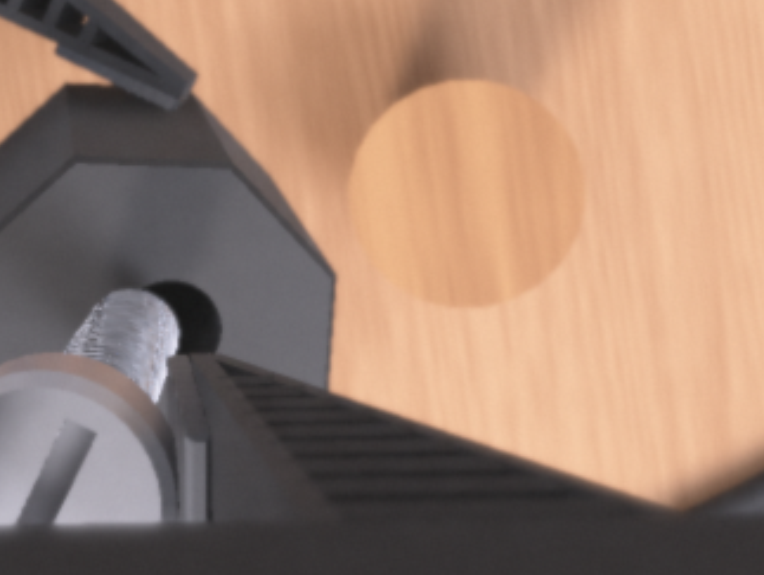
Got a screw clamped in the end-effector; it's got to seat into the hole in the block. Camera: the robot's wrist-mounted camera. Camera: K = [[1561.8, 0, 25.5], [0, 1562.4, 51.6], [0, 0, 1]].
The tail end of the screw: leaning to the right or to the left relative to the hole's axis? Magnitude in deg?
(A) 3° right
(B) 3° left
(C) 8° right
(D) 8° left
D
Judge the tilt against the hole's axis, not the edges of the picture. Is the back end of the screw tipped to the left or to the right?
left
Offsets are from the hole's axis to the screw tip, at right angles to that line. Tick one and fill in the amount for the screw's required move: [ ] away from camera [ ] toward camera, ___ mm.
Away from camera, 1.7 mm
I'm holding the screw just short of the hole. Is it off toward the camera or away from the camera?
It's off toward the camera.
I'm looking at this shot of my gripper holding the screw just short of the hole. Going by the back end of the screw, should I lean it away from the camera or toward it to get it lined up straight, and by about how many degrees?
Away from the camera, 8°
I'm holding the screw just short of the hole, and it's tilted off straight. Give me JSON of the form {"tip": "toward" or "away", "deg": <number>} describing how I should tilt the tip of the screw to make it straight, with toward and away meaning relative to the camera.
{"tip": "toward", "deg": 8}
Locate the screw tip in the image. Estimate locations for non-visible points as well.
(132, 332)
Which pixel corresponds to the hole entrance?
(170, 329)
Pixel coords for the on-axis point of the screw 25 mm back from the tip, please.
(102, 391)
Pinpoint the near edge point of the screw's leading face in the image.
(123, 289)
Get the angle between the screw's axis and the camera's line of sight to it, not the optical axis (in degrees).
14
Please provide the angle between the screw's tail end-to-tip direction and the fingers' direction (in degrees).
11
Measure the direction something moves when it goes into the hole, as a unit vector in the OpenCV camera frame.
[0.01, -0.14, 0.99]
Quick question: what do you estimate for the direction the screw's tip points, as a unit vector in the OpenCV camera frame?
[0.18, -0.04, 0.98]
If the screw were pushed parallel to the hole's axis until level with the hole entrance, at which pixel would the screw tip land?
(131, 323)
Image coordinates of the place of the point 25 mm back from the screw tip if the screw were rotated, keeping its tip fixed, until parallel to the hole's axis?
(148, 419)
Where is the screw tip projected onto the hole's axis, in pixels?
(173, 339)
